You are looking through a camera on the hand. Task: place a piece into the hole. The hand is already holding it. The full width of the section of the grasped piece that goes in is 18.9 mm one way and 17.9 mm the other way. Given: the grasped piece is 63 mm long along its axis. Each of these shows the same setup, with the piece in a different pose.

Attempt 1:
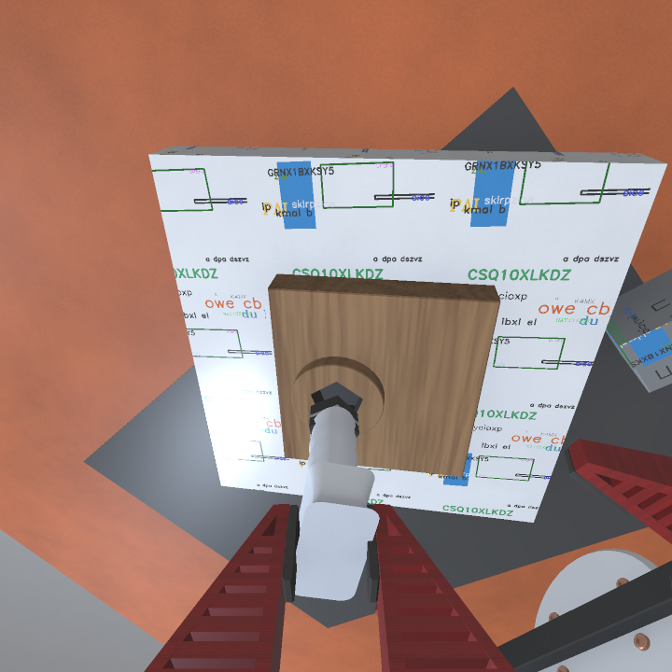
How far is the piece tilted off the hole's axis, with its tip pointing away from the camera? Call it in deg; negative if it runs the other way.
7
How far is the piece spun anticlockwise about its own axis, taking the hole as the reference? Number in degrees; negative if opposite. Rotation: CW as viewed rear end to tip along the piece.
-11
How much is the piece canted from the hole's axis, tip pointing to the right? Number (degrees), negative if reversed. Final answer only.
-7
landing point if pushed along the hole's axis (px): [336, 399]

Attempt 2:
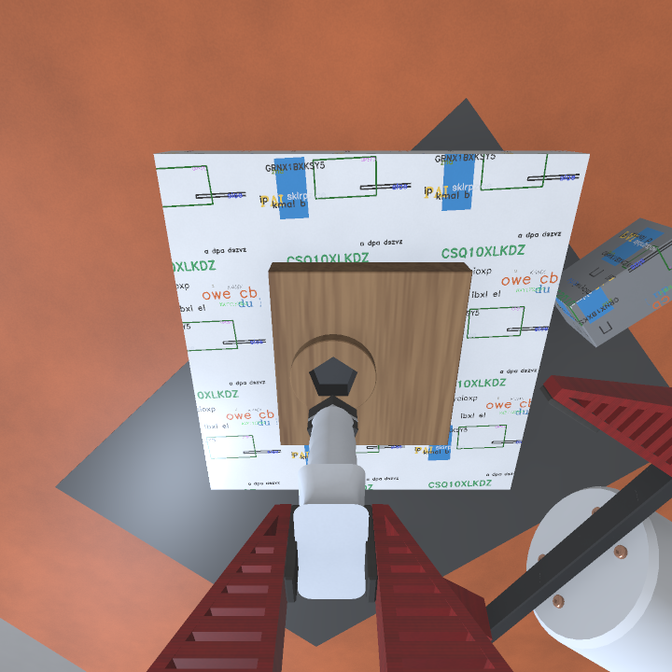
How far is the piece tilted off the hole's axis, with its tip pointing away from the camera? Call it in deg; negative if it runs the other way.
0
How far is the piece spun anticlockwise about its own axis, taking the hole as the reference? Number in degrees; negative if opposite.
0
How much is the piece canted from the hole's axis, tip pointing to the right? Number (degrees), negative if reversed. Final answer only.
0
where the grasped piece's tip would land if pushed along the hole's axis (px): [333, 378]

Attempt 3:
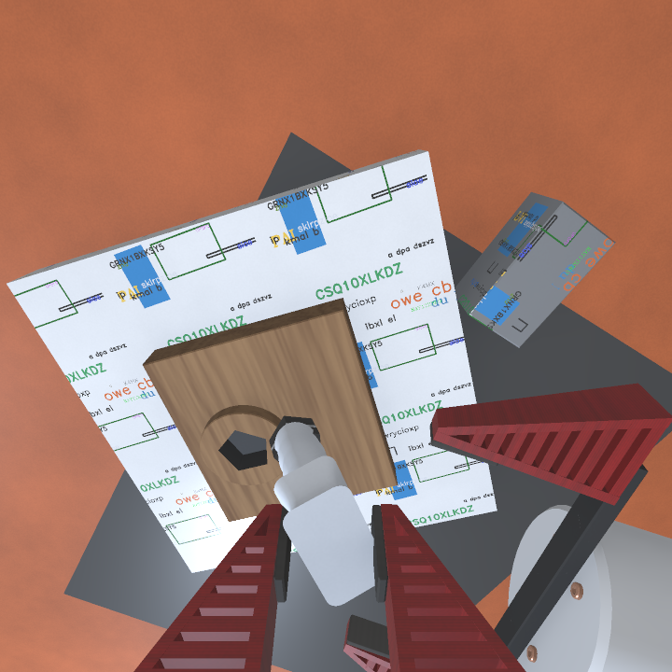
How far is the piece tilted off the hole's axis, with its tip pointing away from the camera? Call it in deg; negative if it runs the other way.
12
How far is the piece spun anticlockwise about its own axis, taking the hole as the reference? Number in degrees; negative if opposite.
4
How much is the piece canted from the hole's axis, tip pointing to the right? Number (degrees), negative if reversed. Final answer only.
-15
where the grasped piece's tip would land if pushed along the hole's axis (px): [295, 422]

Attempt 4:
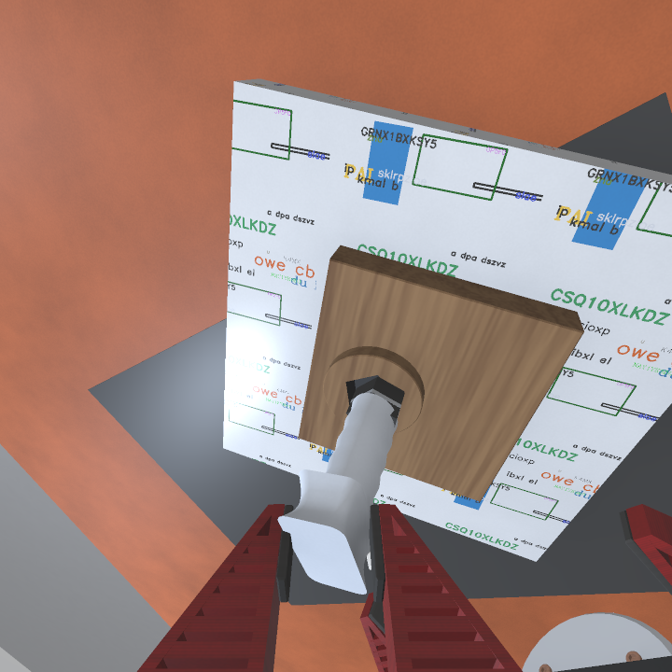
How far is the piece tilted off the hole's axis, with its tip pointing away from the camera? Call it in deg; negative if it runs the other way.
-8
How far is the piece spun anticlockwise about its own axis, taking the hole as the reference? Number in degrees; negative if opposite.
21
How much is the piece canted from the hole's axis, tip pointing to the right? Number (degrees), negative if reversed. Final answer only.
2
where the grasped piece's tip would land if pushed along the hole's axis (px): [382, 392]

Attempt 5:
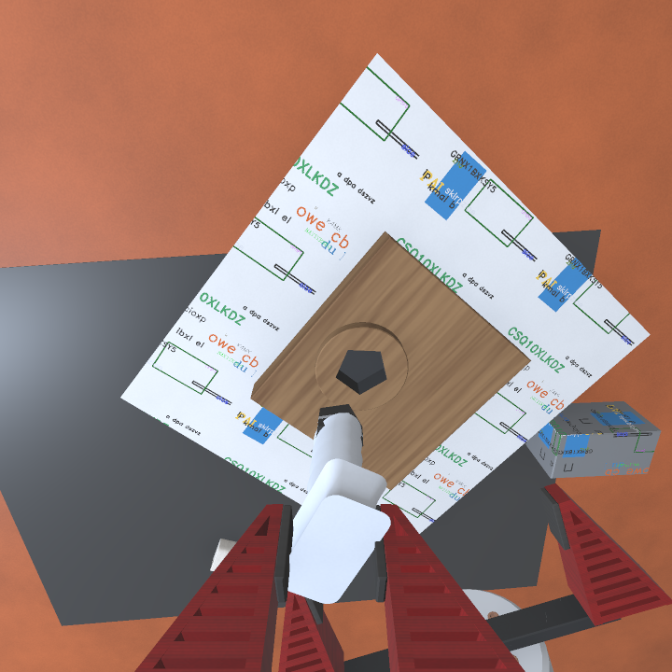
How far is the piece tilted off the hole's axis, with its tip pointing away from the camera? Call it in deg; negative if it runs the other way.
1
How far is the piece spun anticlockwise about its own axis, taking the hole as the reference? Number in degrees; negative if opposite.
14
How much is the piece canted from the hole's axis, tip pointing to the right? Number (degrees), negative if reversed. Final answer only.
5
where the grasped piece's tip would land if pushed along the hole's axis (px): [336, 402]

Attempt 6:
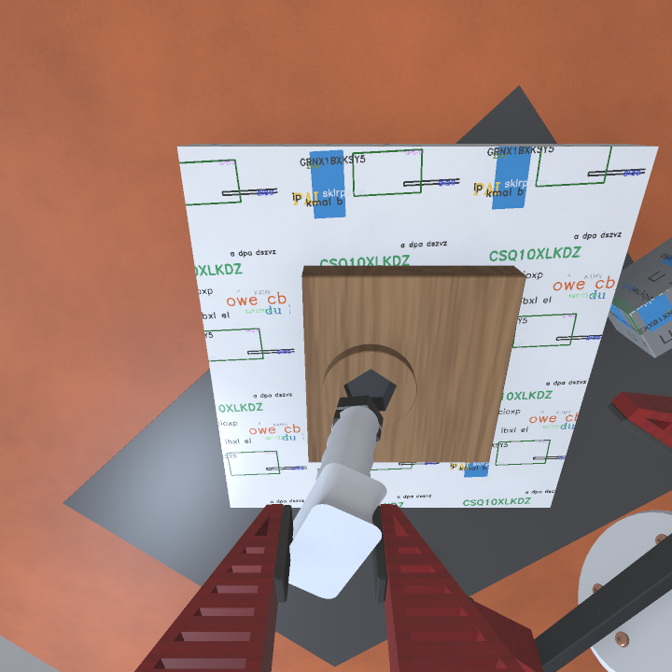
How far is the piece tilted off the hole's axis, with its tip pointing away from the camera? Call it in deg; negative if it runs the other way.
-1
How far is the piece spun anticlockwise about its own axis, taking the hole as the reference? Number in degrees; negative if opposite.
-22
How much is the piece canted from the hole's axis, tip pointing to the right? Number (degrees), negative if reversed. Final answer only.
11
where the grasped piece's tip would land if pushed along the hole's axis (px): [357, 395]

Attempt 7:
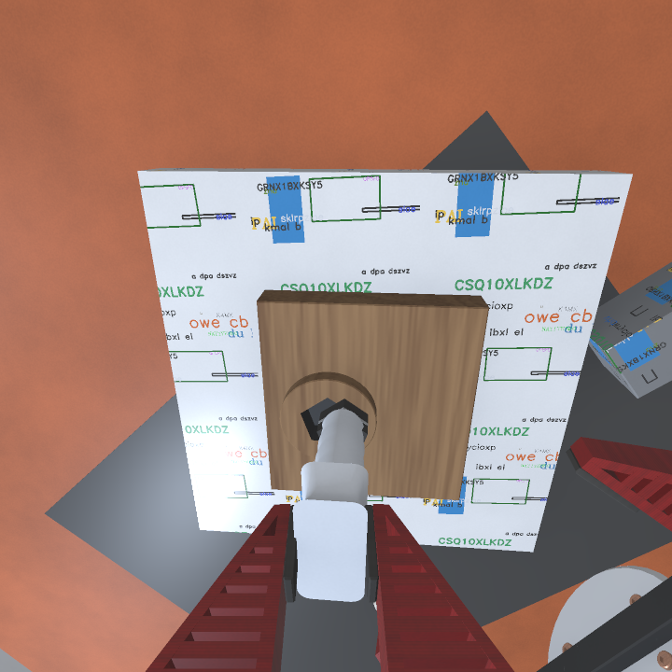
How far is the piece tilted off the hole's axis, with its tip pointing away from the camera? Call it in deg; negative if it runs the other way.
0
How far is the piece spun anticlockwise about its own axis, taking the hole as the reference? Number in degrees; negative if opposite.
0
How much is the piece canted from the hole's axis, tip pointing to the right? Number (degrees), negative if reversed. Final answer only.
0
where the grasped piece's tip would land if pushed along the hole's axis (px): [344, 418]

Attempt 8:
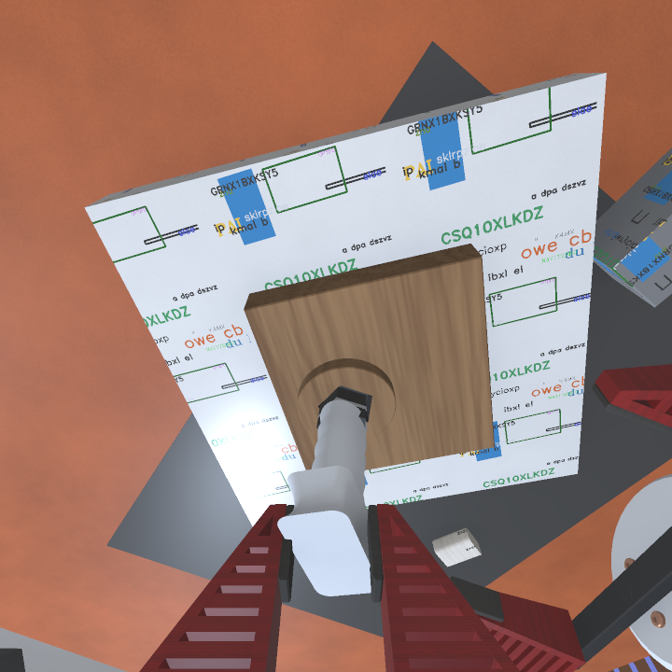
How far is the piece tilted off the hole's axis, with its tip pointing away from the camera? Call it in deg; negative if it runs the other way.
-1
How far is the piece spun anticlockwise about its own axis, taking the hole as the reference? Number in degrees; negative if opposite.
4
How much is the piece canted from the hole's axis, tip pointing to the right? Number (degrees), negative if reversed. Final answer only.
6
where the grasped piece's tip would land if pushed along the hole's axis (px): [345, 403]
